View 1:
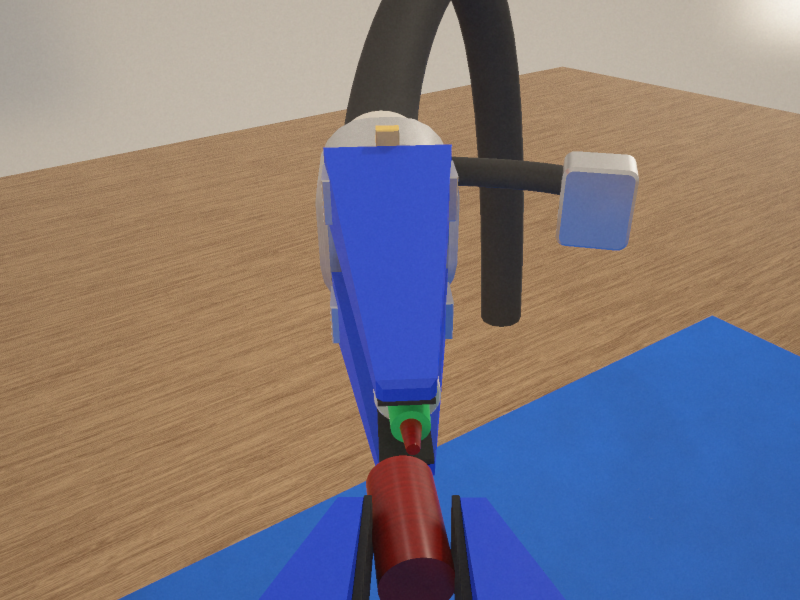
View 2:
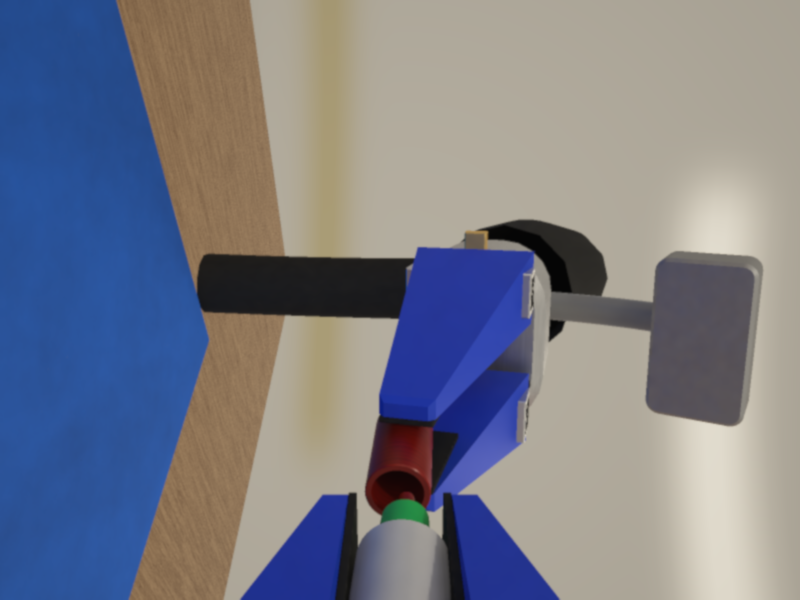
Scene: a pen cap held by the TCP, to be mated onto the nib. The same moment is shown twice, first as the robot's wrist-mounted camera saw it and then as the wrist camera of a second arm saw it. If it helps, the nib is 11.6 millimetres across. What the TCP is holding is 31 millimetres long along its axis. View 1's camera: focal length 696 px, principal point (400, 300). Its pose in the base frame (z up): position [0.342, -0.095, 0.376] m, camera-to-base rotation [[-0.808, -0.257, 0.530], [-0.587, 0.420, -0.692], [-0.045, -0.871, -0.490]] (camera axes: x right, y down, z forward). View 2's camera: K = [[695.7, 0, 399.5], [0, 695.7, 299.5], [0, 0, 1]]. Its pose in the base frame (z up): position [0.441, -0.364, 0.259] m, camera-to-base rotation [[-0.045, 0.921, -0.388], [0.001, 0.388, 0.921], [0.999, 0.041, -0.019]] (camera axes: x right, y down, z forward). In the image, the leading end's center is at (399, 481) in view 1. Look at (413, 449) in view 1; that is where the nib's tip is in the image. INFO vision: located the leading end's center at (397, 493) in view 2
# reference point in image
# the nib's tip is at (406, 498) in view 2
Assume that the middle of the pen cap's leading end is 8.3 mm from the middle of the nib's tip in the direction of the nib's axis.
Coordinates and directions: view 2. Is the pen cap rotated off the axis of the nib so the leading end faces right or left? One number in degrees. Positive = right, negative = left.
-1

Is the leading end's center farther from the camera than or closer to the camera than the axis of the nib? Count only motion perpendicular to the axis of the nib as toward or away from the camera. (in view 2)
Farther

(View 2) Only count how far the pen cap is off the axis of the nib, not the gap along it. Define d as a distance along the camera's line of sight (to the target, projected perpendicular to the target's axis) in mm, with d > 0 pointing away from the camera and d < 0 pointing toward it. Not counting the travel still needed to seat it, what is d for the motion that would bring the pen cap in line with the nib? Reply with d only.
-4.0

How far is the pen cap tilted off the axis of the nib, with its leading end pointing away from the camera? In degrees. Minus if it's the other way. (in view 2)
4

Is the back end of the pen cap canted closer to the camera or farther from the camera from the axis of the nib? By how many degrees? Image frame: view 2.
Closer, 4°

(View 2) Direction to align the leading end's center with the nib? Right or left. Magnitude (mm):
Right, 2.2 mm

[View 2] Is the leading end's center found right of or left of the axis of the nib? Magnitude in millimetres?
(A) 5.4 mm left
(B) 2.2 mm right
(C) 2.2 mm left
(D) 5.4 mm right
C

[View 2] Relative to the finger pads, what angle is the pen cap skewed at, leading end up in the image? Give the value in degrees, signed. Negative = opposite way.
-8
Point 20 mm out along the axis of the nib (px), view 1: (419, 509)
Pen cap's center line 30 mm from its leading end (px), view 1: (417, 584)
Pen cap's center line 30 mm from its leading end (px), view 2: (404, 429)
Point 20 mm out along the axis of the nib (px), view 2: (409, 455)
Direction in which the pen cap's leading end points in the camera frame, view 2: [-0.06, 0.34, -0.94]
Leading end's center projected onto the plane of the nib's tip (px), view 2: (396, 512)
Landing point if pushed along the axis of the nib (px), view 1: (397, 457)

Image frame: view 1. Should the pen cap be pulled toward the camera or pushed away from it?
pulled

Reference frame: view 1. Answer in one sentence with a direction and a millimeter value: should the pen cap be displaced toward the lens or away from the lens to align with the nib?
It should be displaced 2.2 mm toward the lens.
